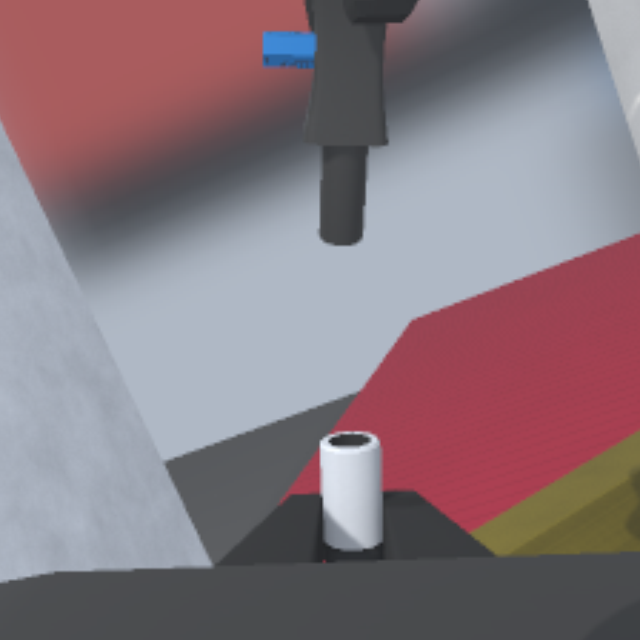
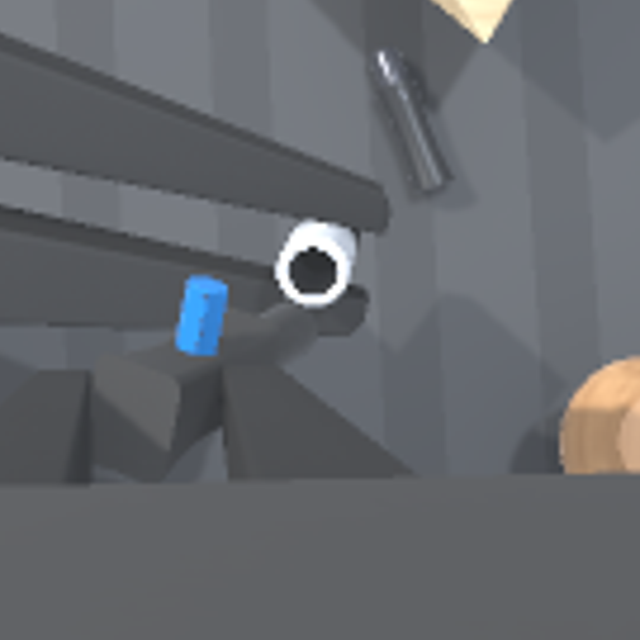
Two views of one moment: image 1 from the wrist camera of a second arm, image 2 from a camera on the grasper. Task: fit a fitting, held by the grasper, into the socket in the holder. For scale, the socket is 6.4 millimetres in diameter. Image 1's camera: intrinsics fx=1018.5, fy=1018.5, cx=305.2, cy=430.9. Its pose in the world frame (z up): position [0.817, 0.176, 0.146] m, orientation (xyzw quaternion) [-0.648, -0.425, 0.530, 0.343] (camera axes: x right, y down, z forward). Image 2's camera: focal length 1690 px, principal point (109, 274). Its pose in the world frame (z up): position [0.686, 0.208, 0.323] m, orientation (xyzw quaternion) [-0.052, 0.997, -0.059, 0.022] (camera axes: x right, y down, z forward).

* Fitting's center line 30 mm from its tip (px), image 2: (163, 401)
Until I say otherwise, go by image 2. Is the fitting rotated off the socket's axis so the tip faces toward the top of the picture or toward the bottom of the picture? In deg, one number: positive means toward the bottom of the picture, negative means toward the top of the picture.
-1
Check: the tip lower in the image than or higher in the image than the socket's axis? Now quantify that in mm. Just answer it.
0.0 mm
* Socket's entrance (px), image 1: (349, 440)
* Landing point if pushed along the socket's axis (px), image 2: (313, 271)
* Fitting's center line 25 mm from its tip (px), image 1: (349, 51)
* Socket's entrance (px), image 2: (312, 272)
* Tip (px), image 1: (341, 236)
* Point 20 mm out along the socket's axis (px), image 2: (299, 308)
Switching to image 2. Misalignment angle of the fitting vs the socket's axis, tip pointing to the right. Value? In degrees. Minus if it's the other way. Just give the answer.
19
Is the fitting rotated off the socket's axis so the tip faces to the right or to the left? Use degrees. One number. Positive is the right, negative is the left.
19
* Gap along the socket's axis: 29.7 mm
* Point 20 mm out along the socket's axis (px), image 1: (344, 306)
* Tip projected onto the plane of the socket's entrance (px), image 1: (349, 440)
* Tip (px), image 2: (292, 328)
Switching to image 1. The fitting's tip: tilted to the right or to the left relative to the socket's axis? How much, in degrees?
Left, 4 degrees
